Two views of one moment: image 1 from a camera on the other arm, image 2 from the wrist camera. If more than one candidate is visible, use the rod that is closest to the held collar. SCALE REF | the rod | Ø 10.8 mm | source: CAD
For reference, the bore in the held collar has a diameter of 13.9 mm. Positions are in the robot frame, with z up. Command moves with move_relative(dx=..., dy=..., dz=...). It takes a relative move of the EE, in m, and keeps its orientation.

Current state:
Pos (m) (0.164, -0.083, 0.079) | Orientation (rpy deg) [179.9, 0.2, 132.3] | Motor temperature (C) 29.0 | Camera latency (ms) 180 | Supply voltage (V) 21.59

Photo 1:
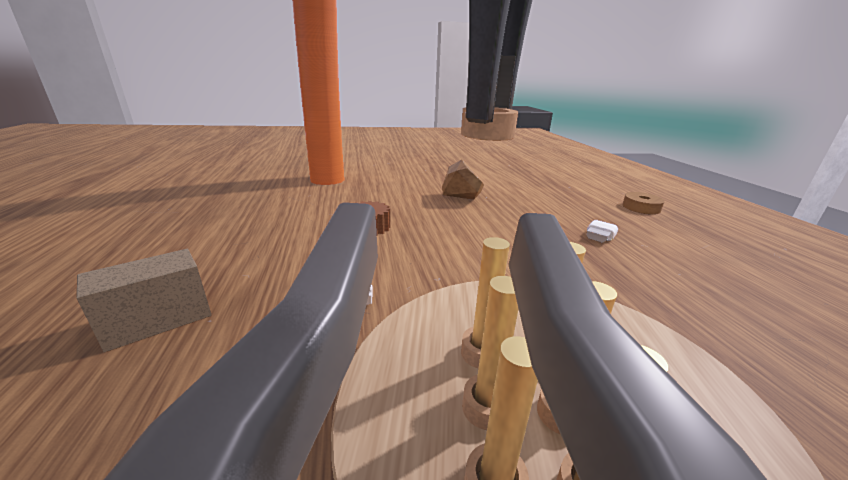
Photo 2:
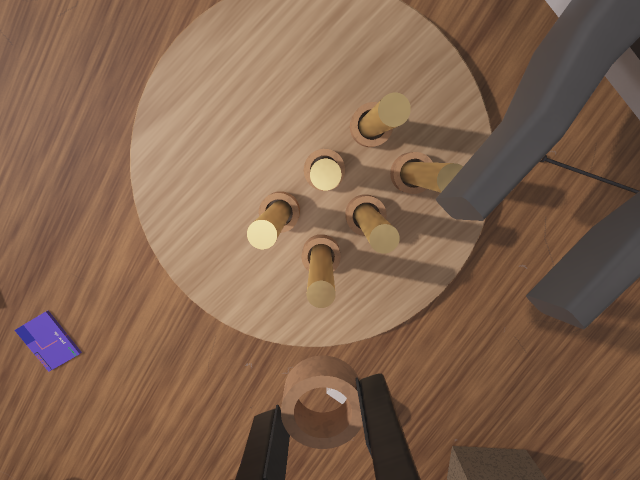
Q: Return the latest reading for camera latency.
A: 180 ms

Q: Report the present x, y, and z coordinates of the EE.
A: (0.164, -0.083, 0.079)

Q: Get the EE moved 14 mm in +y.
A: move_relative(dx=0.000, dy=0.014, dz=0.000)
